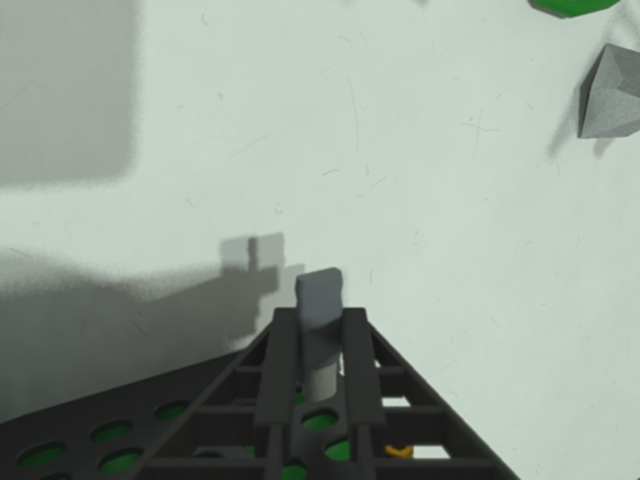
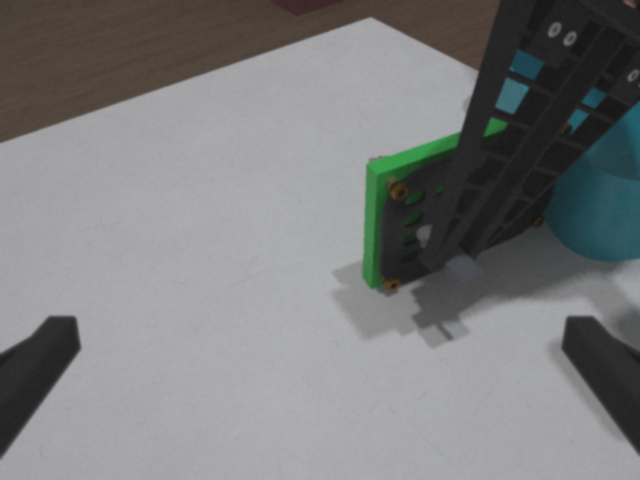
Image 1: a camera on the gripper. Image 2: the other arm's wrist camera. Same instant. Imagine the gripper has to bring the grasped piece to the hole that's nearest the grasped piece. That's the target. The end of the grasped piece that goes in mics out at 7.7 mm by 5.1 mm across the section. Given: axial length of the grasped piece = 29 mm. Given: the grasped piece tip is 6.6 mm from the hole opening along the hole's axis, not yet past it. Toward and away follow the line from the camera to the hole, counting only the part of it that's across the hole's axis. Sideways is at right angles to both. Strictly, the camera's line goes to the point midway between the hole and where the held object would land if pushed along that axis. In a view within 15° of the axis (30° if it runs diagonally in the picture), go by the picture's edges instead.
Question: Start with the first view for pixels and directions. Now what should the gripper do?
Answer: It's lined up and straight, so push it straight in.

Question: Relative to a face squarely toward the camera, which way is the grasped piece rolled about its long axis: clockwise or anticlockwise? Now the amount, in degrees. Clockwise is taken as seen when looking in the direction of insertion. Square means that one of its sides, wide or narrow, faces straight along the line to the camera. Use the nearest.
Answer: anticlockwise, 31 degrees

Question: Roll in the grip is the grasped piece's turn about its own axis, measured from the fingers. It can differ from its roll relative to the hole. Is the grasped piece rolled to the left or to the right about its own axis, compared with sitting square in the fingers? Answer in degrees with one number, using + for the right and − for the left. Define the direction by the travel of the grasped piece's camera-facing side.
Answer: 31
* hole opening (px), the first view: [319, 418]
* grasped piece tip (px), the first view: [319, 393]
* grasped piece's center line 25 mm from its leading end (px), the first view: [319, 291]
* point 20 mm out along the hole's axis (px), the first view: [319, 340]
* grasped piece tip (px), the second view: [424, 230]
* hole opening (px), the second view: [414, 220]
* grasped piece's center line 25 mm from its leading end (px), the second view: [466, 273]
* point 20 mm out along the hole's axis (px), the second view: [446, 252]
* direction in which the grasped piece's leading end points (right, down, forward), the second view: [-0.47, -0.59, 0.65]
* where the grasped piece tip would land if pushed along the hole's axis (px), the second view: [414, 220]
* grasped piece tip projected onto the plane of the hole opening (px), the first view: [319, 417]
